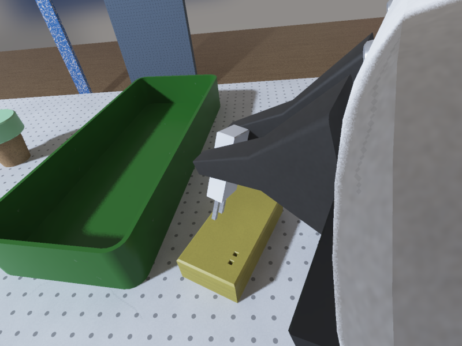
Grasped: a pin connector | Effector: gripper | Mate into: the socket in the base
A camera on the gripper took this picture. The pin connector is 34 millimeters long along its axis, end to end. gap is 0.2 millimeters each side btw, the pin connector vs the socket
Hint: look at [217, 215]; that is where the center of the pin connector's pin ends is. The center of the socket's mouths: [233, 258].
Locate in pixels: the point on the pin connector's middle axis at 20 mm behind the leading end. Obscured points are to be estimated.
[226, 169]
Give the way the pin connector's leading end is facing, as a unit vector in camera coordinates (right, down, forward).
[-0.18, 0.86, 0.47]
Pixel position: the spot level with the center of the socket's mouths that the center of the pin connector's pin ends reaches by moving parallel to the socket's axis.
[228, 272]
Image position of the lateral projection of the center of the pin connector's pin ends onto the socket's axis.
[224, 200]
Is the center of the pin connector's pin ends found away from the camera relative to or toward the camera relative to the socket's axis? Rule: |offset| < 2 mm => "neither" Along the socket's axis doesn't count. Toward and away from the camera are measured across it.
toward
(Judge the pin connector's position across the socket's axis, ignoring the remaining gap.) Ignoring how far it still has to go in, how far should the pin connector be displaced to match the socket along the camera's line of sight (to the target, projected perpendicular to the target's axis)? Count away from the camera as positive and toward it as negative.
+7.2 mm
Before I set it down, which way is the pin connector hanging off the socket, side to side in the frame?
Left
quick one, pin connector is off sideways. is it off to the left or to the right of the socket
to the left
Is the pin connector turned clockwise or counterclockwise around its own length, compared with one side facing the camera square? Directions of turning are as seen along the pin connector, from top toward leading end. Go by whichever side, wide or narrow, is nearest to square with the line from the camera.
clockwise
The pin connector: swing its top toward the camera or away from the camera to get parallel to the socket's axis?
toward
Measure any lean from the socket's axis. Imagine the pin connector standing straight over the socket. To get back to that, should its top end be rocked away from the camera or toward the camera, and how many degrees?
Toward the camera, 8 degrees.
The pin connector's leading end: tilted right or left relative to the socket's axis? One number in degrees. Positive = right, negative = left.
-17
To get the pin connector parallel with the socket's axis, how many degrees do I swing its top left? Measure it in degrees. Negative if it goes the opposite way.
17
